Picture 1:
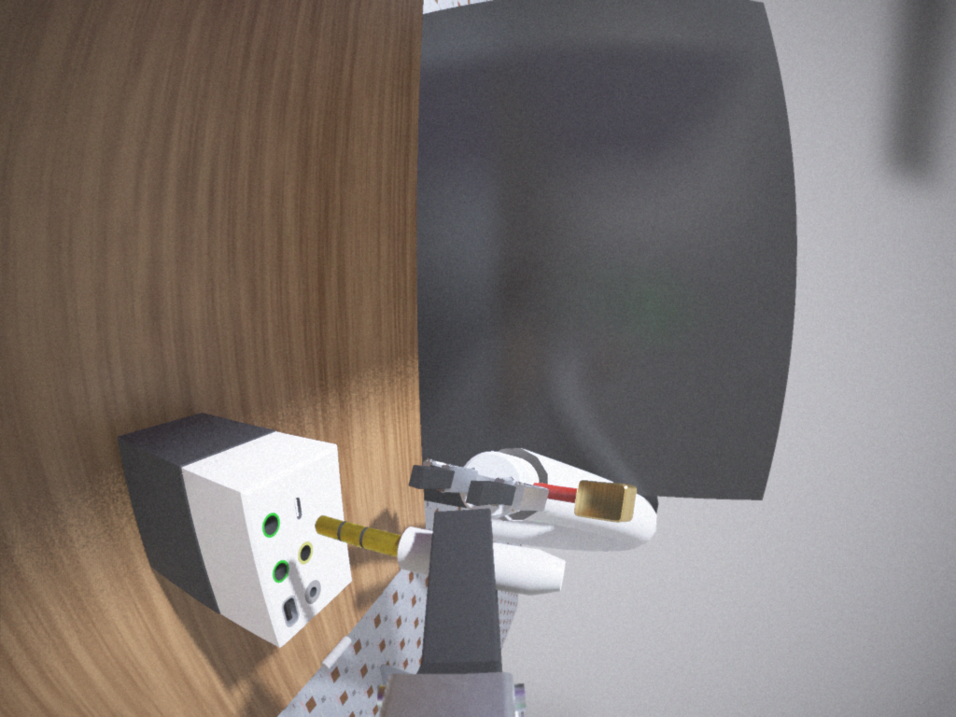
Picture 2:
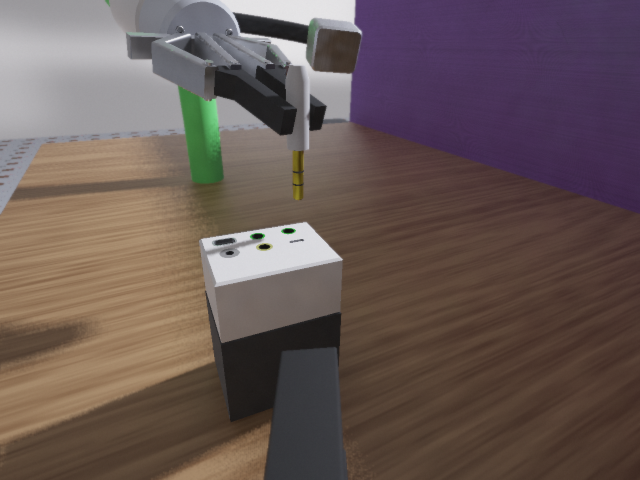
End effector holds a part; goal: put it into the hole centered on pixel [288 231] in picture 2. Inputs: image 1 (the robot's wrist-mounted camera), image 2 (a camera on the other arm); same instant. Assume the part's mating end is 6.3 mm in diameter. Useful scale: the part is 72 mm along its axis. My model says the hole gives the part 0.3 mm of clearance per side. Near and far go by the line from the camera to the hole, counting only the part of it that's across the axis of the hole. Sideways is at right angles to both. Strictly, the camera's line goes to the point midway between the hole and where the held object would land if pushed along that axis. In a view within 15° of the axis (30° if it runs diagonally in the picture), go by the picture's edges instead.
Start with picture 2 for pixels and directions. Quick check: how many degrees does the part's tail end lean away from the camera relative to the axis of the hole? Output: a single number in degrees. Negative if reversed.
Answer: -1
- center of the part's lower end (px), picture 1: (319, 524)
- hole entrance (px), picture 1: (271, 525)
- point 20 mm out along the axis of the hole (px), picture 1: (317, 542)
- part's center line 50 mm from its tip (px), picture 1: (477, 563)
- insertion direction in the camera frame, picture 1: [-0.95, -0.06, 0.30]
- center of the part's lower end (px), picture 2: (298, 198)
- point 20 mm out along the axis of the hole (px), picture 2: (287, 200)
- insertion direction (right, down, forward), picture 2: [-0.02, 0.90, 0.44]
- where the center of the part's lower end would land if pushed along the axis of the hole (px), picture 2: (298, 230)
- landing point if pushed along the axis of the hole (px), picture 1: (271, 507)
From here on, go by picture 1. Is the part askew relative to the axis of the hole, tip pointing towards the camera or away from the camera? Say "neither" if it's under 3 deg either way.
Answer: neither
